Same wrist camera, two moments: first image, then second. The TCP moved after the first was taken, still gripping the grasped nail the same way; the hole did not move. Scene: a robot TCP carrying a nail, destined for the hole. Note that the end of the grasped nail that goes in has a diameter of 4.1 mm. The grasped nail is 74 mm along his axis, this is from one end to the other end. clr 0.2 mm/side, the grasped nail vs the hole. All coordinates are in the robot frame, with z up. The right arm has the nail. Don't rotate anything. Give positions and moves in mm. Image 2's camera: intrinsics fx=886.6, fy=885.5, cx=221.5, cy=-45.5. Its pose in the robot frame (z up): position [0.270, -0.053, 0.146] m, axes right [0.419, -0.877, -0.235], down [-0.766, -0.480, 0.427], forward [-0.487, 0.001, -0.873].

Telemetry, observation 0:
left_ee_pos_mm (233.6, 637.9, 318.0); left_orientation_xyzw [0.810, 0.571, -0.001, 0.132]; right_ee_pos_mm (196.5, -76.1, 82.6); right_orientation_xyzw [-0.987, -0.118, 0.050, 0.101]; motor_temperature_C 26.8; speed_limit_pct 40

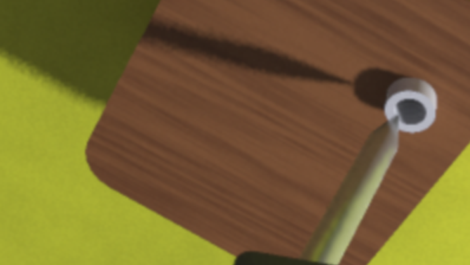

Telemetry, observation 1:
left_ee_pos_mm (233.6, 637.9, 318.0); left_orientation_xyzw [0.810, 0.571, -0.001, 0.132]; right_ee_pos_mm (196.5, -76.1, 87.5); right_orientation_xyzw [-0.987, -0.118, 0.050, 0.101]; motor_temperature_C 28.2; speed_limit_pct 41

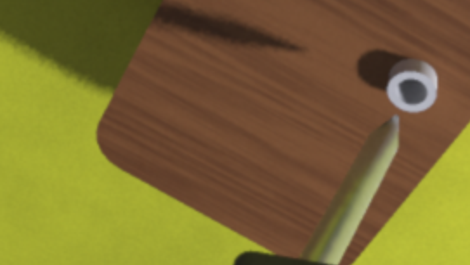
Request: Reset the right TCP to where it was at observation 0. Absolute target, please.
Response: (196.5, -76.1, 82.6)
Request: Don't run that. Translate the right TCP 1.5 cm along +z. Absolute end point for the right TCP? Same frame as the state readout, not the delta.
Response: (196.5, -76.1, 102.5)
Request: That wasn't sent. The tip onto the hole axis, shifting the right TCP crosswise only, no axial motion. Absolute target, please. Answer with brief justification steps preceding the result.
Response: Now at (196.5, -76.1, 87.5)
Move by (0.9, -1.5, 0.0)
x: 196.5 + 0.9 = 197.4
y: -76.1 - 1.5 = -77.6
z: 87.5 + 0.0 = 87.5
Answer: (197.4, -77.6, 87.5)
